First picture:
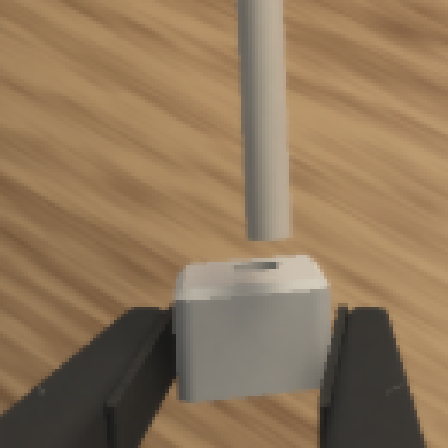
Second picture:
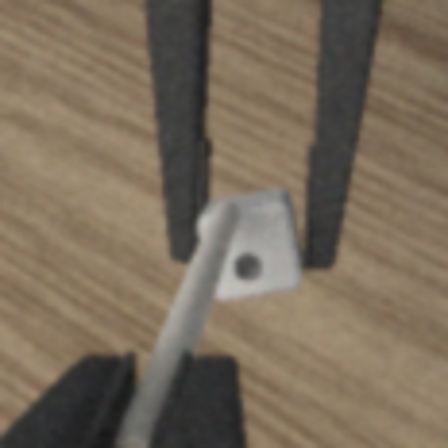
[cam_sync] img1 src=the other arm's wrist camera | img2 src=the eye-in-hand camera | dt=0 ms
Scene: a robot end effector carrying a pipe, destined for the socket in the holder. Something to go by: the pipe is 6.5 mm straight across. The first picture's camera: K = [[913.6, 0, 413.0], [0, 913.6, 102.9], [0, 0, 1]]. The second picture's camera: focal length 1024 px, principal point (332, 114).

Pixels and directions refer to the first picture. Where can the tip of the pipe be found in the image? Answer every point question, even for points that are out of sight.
(269, 237)

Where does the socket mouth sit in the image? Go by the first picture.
(256, 266)

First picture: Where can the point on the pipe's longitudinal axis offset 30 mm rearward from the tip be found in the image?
(260, 27)

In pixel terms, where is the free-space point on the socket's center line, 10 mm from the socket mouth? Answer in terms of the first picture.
(254, 204)

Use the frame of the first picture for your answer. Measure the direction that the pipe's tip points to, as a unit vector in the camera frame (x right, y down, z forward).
[0.04, 1.00, 0.02]

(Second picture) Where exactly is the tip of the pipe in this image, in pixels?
(226, 214)

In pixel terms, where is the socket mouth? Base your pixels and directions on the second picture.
(248, 267)

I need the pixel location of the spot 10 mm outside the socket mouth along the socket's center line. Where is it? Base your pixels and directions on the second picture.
(244, 281)

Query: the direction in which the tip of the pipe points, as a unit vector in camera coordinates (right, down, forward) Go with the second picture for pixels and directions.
[0.00, -0.18, 0.98]

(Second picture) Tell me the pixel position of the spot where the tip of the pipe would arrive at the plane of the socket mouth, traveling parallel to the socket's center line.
(229, 206)

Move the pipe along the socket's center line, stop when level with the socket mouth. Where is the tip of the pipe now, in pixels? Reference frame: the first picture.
(271, 286)

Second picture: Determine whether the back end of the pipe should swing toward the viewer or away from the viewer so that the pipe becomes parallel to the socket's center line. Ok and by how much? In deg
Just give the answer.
0.0 deg

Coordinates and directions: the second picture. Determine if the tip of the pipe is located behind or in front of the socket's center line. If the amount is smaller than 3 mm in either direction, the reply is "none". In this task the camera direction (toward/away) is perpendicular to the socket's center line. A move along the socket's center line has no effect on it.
in front

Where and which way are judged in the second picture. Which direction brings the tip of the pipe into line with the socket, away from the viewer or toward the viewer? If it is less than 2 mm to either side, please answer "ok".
away

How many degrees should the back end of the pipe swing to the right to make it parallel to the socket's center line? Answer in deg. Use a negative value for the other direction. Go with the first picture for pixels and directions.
0.0
